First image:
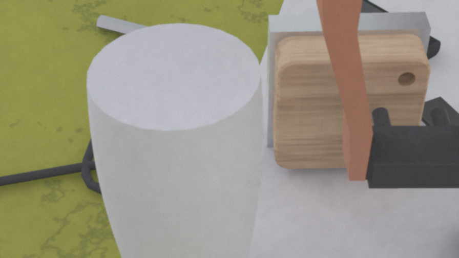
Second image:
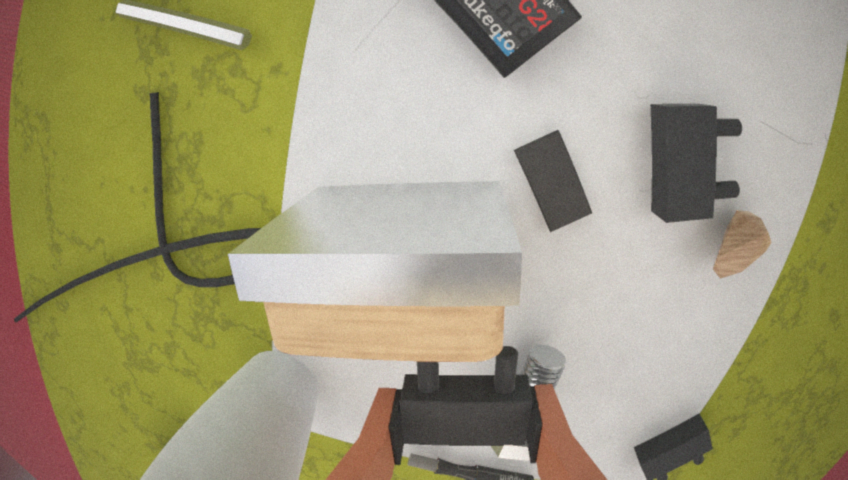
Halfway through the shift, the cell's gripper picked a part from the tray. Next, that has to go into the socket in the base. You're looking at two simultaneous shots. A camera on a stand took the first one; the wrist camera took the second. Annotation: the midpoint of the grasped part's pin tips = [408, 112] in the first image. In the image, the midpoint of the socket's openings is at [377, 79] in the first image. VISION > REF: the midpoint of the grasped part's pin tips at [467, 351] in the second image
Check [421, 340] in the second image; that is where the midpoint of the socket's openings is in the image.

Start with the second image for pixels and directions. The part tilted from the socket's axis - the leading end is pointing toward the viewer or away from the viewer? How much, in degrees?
1 degree toward
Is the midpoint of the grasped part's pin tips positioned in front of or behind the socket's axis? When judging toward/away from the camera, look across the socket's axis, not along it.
behind
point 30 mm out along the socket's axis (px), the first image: [390, 128]
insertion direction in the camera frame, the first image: [-0.02, -0.67, 0.75]
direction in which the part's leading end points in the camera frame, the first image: [-0.01, -0.68, 0.73]
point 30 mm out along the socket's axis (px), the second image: [426, 419]
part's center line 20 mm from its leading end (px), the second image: [465, 399]
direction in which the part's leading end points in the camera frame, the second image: [-0.04, -0.93, -0.37]
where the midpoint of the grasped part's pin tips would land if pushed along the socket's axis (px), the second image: [467, 322]
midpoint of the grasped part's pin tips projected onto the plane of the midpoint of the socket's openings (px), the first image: [404, 96]
